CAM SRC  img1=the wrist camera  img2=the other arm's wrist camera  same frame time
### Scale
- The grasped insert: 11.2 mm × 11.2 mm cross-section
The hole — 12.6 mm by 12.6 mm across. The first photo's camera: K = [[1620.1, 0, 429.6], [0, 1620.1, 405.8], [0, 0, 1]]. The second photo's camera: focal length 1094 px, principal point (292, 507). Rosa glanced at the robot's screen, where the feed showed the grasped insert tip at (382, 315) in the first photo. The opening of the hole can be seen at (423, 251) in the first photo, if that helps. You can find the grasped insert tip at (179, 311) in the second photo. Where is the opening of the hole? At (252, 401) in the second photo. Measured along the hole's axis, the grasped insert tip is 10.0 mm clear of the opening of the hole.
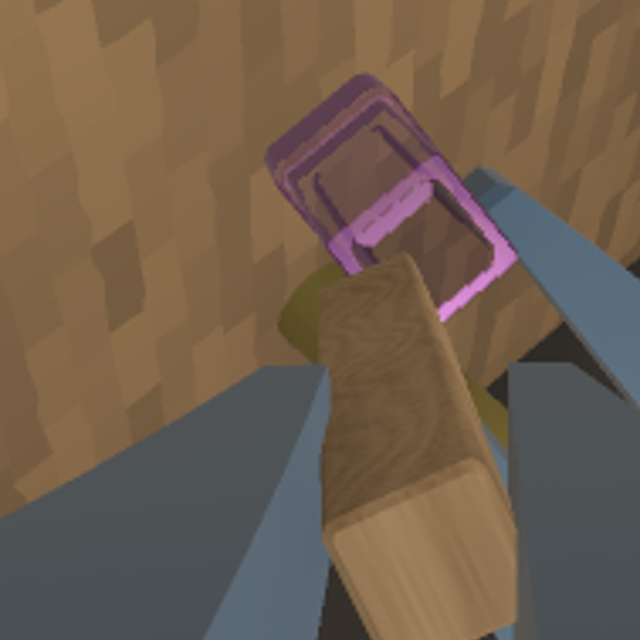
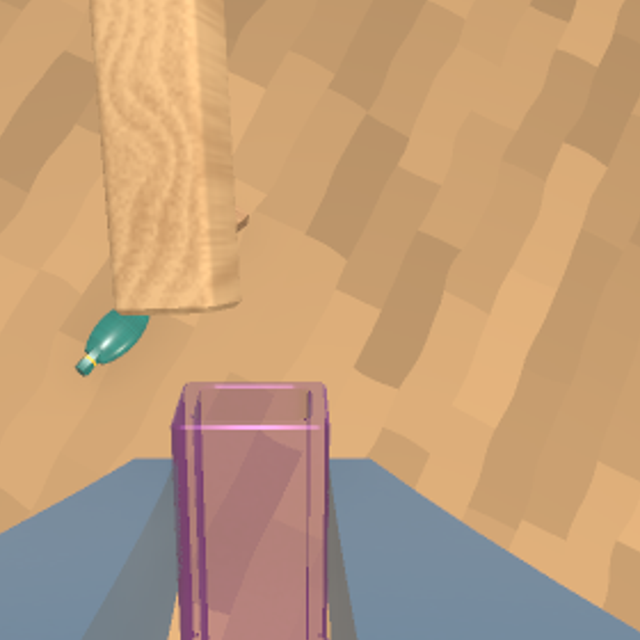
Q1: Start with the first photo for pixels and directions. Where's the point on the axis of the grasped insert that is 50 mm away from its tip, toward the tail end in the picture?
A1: (409, 444)
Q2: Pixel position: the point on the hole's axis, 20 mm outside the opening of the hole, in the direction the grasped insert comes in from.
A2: (463, 301)
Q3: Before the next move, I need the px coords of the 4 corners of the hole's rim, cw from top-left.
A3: (346, 245), (433, 174), (499, 256), (414, 326)
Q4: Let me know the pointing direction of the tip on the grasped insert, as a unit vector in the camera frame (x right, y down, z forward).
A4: [-0.07, -0.26, 0.96]
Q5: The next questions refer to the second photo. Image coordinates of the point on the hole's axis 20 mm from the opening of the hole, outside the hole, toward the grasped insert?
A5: (249, 218)
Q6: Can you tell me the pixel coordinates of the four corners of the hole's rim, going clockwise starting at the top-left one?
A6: (200, 385), (308, 385), (310, 419), (191, 419)
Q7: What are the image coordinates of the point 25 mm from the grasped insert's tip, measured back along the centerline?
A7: (162, 66)
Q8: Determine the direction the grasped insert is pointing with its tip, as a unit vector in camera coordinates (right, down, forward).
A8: [0.05, 0.97, 0.23]
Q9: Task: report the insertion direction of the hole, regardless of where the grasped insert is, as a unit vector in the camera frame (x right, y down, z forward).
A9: [0.00, 0.92, 0.39]
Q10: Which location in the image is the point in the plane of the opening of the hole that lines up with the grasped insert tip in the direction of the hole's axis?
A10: (183, 399)
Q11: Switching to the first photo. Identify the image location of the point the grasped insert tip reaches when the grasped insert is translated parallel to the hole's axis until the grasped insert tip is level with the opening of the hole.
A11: (366, 289)
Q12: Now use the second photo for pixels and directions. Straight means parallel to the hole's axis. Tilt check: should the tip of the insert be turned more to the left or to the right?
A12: left
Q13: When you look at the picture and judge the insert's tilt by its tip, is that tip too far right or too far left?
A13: The tip is too far right.
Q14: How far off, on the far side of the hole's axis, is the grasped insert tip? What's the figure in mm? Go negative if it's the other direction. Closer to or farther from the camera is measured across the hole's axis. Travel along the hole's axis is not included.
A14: +1
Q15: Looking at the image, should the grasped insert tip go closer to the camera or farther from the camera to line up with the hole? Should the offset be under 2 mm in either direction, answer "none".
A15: none
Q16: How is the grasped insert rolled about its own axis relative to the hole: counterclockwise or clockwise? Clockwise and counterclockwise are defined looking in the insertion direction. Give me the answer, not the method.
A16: clockwise
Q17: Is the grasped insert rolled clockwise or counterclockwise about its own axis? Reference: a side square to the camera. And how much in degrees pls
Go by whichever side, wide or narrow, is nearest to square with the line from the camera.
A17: clockwise, 20.4°
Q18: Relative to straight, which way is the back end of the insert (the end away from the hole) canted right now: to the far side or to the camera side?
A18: Far side
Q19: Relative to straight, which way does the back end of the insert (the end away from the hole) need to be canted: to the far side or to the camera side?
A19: Camera side
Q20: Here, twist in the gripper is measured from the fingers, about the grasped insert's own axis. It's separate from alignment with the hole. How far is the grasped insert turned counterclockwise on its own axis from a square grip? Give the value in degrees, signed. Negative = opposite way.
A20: +23.2
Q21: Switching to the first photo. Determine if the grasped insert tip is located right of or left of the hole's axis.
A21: left
